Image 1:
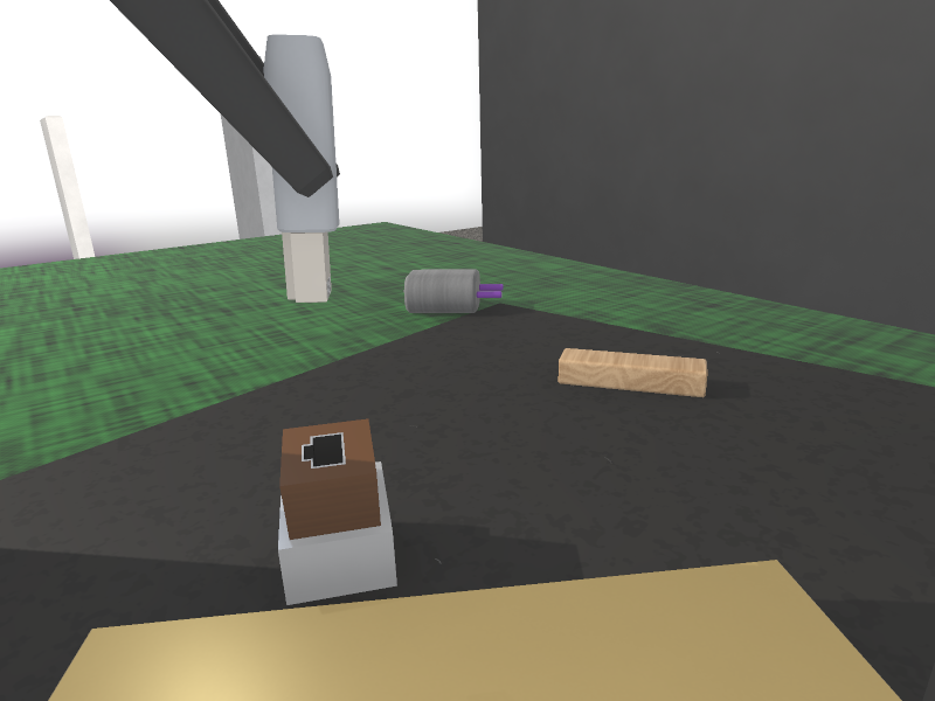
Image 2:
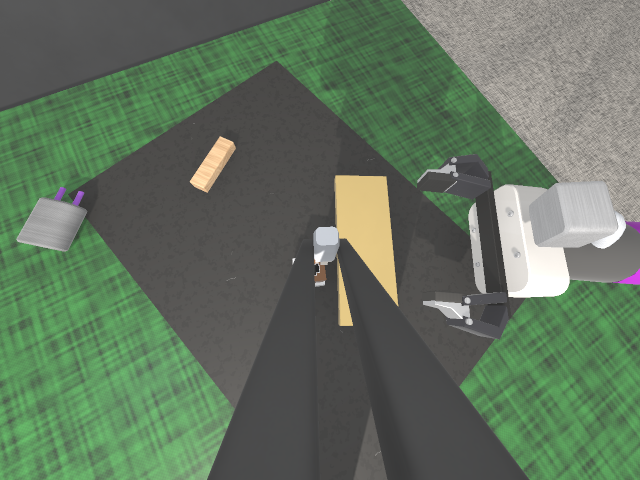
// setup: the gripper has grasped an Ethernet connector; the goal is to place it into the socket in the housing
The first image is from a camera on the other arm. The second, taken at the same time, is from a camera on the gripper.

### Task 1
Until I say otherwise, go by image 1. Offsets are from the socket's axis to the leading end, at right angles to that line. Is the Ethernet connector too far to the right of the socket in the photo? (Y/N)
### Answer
Y
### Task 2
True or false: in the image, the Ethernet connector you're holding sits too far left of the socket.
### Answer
False
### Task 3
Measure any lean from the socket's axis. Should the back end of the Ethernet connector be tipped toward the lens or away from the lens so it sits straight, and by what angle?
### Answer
Toward the lens, 11°
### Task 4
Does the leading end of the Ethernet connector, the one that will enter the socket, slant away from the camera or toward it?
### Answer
toward
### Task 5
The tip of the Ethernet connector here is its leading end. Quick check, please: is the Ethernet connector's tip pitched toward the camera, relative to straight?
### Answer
Yes
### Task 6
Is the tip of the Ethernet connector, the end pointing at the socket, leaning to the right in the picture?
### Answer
No
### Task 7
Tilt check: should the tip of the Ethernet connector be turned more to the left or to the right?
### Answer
right
